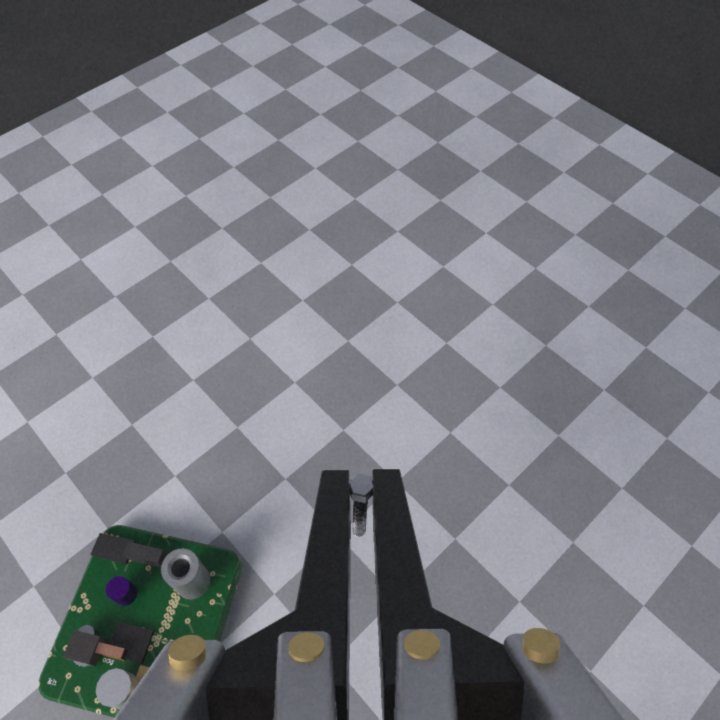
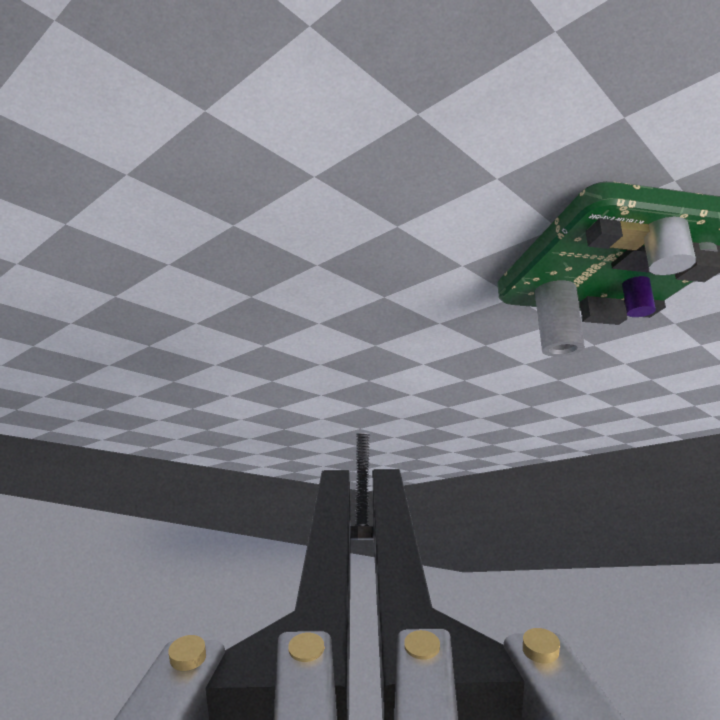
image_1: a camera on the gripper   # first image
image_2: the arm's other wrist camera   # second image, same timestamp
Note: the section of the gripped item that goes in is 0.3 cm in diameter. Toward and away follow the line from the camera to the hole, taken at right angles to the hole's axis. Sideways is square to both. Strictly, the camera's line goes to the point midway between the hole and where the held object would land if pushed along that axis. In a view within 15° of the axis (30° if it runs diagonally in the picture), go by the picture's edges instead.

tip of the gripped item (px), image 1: [359, 530]
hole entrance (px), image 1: [179, 567]
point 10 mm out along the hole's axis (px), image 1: [169, 555]
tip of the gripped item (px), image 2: [363, 433]
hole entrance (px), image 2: [563, 349]
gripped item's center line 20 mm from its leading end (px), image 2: [361, 532]
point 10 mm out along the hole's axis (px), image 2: [569, 394]
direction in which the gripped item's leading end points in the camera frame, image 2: [0.01, -0.97, 0.23]
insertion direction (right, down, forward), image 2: [-0.02, -0.94, 0.35]
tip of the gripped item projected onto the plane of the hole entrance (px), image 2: [361, 357]
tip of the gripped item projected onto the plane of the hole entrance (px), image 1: [359, 552]

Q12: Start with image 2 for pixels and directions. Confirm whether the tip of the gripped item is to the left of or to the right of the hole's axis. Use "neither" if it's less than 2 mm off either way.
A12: left

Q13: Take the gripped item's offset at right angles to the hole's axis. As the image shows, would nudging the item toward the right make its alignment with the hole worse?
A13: No

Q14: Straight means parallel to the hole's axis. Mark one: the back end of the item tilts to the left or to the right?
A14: left

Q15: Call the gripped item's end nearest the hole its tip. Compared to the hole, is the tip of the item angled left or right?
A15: Right.

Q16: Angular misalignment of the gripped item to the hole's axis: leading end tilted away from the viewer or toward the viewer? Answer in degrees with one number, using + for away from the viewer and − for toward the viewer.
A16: -6

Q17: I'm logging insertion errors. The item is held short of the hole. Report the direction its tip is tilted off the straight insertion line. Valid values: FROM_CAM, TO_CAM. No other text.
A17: TO_CAM

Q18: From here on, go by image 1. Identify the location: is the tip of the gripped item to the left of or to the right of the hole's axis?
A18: right

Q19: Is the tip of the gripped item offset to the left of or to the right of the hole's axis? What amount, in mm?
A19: right, 39.4 mm
